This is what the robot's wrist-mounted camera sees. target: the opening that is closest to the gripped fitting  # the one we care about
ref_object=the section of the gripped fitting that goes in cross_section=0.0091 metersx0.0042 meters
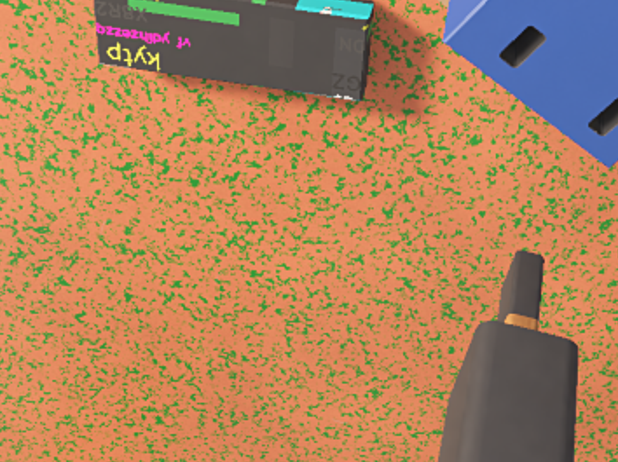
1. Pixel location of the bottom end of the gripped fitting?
(522, 271)
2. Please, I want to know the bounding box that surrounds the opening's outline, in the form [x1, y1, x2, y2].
[498, 24, 547, 68]
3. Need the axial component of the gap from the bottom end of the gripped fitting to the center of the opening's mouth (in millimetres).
60.5
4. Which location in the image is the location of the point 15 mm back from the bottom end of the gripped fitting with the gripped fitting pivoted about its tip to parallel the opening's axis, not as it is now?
(522, 355)
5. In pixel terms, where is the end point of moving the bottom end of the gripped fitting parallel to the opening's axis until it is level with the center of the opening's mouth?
(523, 58)
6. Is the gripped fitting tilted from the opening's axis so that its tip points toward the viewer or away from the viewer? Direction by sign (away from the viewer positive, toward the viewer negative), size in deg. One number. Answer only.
-6
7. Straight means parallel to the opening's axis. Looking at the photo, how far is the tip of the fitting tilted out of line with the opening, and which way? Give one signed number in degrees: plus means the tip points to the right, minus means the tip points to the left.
5°
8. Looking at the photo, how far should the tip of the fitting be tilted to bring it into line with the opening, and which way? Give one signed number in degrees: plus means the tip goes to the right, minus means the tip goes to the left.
-5°
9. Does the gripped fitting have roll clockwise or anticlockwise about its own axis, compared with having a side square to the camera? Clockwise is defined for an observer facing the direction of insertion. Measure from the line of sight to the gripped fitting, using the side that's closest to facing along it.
Clockwise
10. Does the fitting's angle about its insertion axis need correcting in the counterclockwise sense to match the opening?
No.
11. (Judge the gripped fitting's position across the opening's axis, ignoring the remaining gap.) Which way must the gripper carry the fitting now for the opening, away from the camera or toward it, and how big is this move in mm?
Toward the camera, 2.5 mm.
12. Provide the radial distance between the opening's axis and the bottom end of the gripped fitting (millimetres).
2.5
